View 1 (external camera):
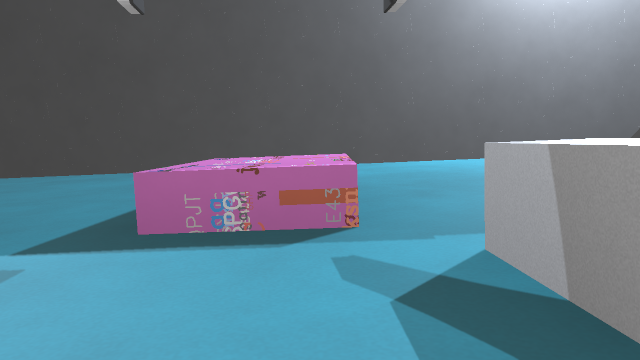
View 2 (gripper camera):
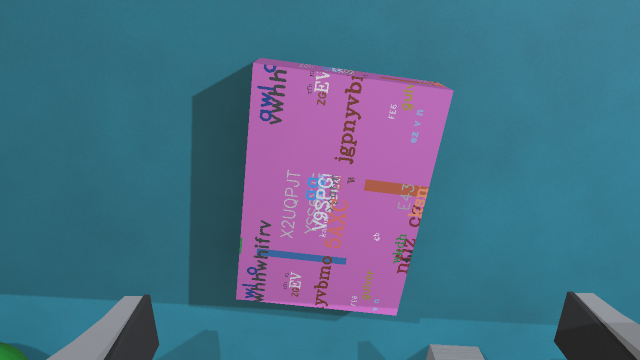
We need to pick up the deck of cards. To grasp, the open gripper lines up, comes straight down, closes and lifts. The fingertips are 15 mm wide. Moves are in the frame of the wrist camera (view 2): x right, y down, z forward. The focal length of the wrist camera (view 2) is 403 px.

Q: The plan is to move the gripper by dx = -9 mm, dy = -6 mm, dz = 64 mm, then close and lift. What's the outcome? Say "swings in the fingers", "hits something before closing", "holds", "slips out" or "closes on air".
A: holds
